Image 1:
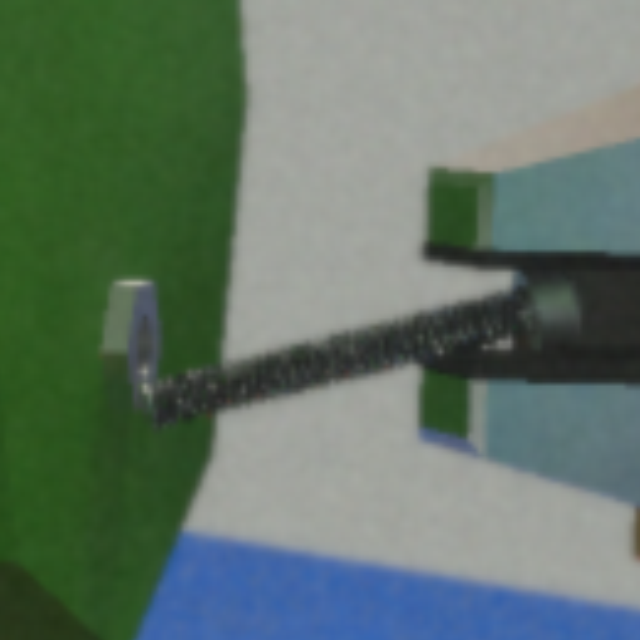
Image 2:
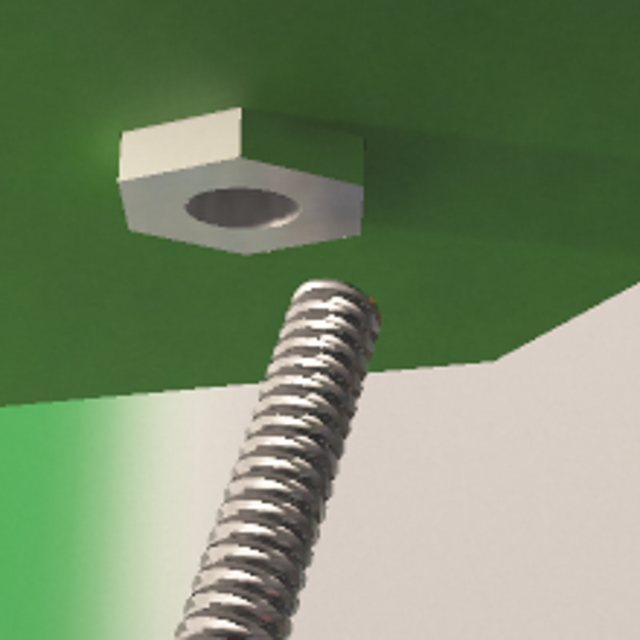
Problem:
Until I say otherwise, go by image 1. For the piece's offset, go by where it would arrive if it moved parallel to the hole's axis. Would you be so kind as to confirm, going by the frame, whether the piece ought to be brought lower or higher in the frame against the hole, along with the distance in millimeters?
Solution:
Higher, 4.6 mm

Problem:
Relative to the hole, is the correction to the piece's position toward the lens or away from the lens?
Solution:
Away from the lens

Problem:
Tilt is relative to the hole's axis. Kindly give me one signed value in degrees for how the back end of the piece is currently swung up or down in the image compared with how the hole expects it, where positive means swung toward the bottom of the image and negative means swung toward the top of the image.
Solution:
-17°

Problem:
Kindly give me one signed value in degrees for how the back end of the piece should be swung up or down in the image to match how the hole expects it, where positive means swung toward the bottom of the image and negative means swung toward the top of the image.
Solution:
+17°

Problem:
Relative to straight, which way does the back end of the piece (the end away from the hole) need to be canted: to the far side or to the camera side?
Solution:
Camera side
